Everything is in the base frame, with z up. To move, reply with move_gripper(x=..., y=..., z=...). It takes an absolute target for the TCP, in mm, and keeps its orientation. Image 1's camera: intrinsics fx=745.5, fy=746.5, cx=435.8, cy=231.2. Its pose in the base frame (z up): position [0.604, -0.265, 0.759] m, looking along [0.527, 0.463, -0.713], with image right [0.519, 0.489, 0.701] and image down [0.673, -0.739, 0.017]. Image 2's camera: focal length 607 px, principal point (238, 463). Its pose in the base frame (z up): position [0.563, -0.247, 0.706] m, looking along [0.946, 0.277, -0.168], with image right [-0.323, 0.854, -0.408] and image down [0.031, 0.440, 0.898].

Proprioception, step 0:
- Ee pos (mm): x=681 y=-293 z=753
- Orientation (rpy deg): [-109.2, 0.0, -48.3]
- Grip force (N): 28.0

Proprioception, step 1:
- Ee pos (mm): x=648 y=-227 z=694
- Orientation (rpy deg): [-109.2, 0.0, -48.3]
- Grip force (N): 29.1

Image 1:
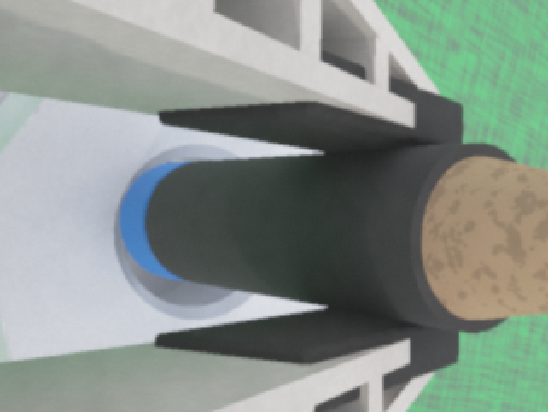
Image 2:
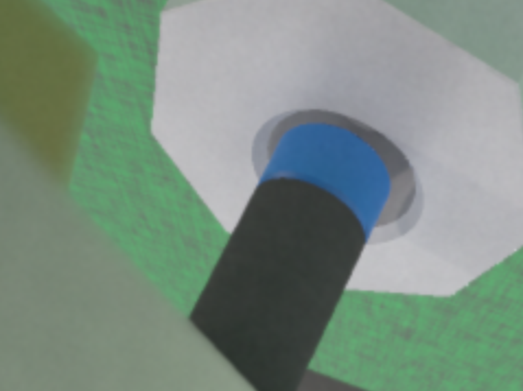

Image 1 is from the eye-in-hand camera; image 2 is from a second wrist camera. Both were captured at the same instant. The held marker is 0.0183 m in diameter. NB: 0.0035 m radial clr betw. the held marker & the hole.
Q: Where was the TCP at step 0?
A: x=681 y=-293 z=753

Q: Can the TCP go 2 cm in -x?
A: move_gripper(x=628, y=-227, z=694)

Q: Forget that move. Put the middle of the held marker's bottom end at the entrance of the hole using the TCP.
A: move_gripper(x=653, y=-225, z=692)

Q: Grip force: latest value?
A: 29.1 N
